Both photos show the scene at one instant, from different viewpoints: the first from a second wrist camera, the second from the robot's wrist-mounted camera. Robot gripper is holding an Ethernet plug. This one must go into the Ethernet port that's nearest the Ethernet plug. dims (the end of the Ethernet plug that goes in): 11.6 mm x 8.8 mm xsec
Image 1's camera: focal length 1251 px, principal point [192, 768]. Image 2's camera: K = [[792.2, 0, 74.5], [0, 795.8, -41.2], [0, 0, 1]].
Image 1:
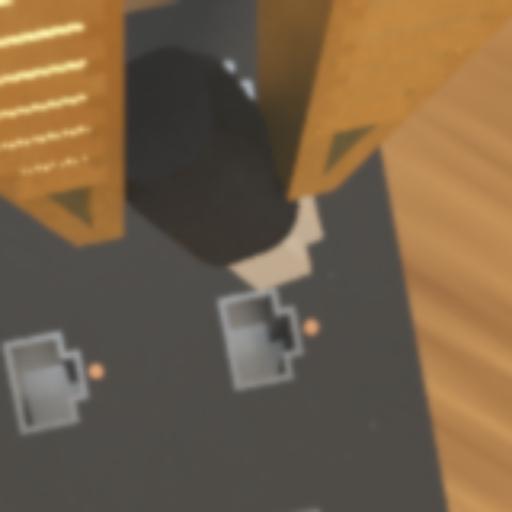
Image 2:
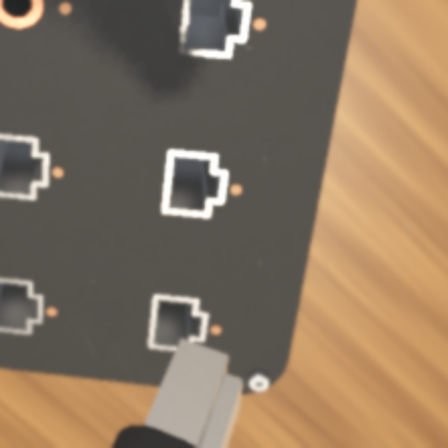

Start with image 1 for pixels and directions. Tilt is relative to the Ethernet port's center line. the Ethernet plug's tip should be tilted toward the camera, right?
yes
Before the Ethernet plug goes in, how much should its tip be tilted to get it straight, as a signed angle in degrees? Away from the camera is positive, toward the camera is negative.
-8.2°
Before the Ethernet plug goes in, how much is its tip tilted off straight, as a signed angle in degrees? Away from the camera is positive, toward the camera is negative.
+8.2°
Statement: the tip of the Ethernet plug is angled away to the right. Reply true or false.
true
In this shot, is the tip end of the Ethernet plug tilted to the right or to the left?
It's tilted to the right.
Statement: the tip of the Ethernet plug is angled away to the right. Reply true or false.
true
